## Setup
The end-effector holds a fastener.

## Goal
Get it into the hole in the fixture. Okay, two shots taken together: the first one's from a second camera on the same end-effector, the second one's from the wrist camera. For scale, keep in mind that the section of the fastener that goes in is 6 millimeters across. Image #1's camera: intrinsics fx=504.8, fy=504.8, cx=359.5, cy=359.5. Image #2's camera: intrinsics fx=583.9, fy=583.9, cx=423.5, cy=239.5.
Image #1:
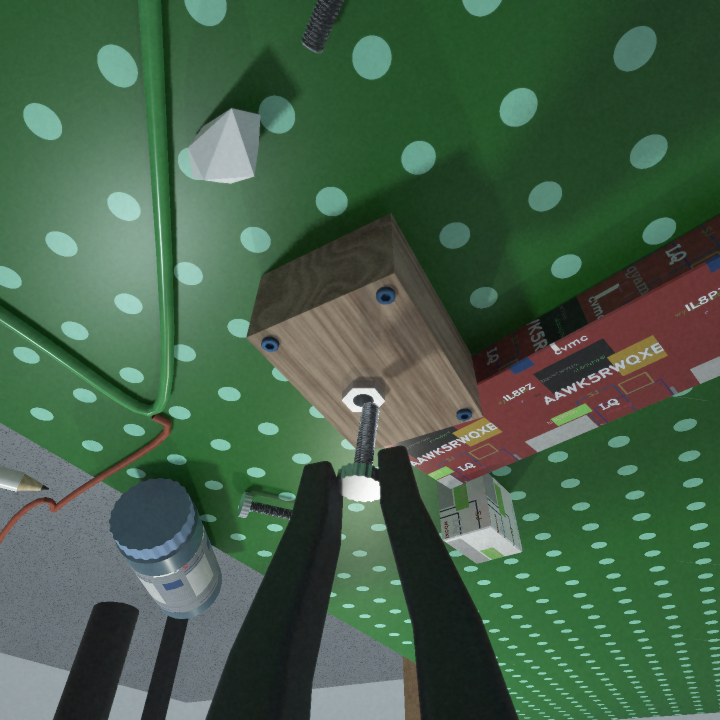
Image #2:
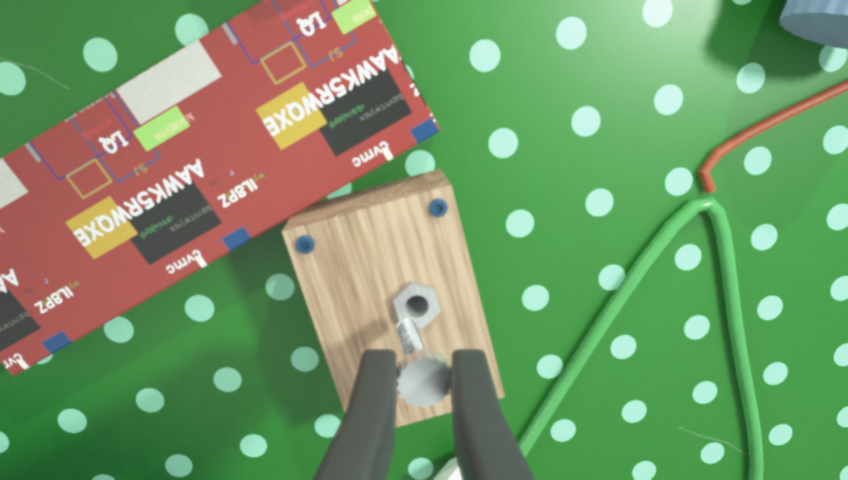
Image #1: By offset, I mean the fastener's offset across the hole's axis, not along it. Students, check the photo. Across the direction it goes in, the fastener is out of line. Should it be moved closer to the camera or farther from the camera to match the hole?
Farther

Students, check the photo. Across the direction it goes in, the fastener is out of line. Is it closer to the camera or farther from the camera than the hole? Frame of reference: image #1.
Closer

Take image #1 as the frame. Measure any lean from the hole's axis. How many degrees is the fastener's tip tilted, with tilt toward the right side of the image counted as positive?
6°

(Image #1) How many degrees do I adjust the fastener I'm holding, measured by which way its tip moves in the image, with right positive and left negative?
-6°

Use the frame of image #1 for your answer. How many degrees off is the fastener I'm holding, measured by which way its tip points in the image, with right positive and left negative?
6°

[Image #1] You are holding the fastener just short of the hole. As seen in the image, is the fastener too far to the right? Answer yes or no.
Yes

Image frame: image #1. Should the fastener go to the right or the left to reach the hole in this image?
The left
